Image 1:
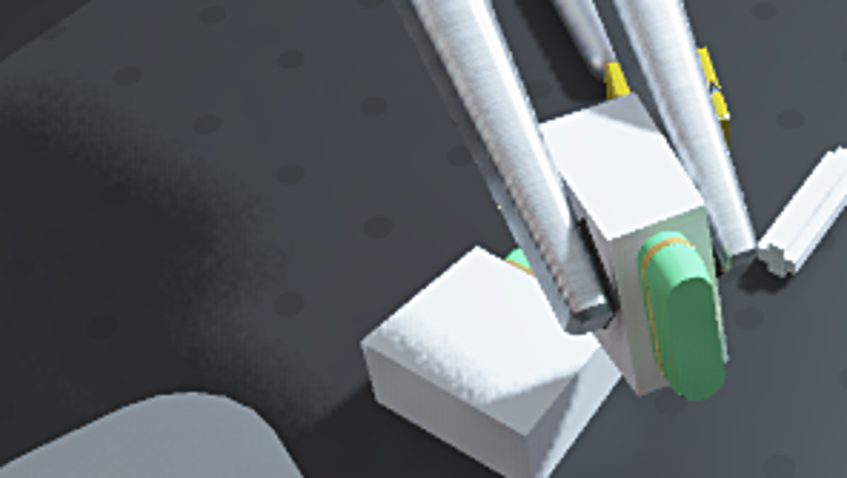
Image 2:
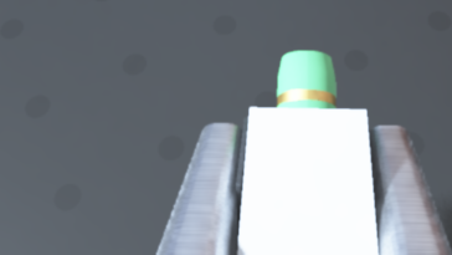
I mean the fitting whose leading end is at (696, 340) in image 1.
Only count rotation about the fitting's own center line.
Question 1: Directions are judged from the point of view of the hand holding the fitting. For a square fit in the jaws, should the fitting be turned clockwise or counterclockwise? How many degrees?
counterclockwise, 1.5 degrees
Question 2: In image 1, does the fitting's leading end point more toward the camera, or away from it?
toward
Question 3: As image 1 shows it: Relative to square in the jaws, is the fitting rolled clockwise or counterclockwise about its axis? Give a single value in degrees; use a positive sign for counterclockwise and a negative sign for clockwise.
+1.5
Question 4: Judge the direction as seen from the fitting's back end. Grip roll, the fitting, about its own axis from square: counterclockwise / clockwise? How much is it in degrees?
clockwise, 1.5 degrees
